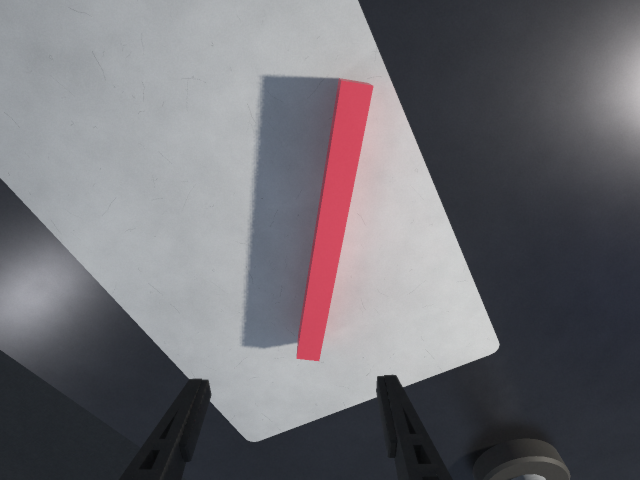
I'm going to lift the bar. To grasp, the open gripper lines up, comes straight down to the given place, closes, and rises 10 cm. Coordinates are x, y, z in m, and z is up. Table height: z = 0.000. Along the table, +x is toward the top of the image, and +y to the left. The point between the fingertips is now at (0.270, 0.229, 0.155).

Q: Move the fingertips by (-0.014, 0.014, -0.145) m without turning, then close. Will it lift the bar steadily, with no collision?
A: No

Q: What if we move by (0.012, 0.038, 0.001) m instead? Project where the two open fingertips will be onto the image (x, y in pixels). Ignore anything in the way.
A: (86, 362) and (260, 358)

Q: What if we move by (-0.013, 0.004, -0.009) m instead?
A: (209, 393) and (358, 390)

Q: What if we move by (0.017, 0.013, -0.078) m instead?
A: (219, 240) and (330, 238)

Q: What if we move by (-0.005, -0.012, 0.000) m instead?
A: (246, 397) and (409, 394)

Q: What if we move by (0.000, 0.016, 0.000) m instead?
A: (161, 386) and (327, 383)

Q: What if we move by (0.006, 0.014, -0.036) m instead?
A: (198, 308) and (332, 305)

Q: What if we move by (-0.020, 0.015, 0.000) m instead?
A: (177, 427) and (332, 424)

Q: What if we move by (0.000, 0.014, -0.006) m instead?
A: (173, 373) and (333, 370)
